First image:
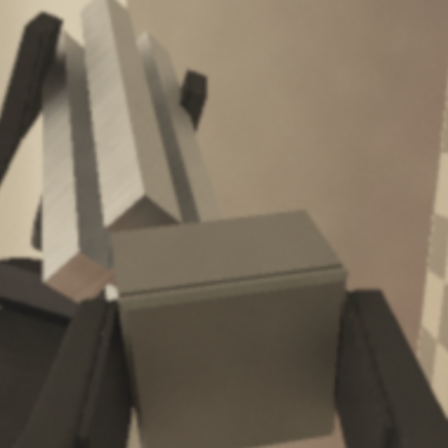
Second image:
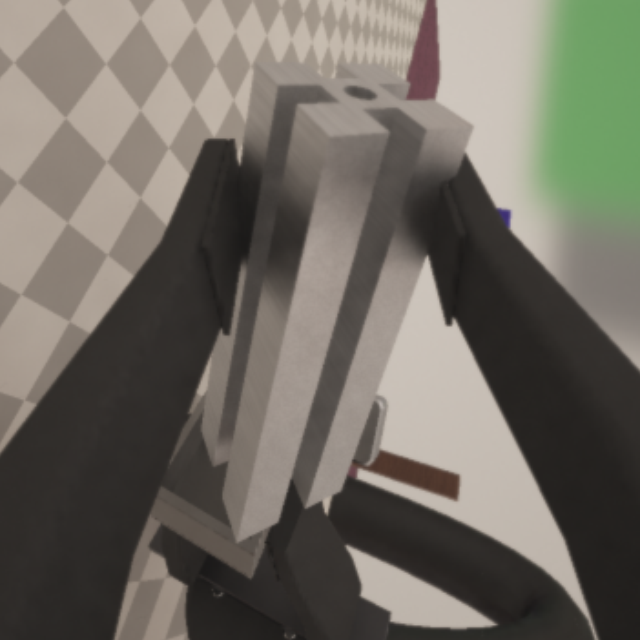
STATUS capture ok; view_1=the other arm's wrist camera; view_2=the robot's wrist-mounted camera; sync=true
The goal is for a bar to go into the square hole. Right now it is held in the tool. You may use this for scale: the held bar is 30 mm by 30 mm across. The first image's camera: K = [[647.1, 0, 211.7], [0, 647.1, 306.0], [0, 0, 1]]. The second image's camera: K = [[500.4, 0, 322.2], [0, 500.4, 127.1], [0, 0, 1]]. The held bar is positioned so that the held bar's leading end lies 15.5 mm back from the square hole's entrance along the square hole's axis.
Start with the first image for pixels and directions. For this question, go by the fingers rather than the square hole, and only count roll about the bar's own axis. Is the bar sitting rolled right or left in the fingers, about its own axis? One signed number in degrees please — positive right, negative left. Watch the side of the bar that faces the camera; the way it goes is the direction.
28
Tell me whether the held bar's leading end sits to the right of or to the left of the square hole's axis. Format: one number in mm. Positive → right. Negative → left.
-12.7
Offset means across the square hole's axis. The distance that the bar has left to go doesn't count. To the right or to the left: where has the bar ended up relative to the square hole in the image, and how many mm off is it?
To the left, 12.7 mm
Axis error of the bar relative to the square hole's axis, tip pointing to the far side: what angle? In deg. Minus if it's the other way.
11
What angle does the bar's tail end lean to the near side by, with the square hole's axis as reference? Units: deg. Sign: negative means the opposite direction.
11
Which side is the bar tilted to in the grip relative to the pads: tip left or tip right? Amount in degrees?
14 deg right
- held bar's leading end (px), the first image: (143, 275)
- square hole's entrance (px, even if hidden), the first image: (213, 301)
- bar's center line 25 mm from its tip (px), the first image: (132, 206)
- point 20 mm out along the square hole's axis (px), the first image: (197, 253)
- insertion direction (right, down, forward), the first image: [0.18, 0.55, -0.82]
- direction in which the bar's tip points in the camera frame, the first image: [0.19, 0.70, -0.69]
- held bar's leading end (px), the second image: (269, 459)
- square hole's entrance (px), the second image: (231, 456)
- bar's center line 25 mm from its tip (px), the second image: (283, 401)
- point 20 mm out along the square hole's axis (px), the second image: (232, 427)
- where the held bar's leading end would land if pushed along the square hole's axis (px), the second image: (266, 480)
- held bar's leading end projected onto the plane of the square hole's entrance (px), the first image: (150, 315)
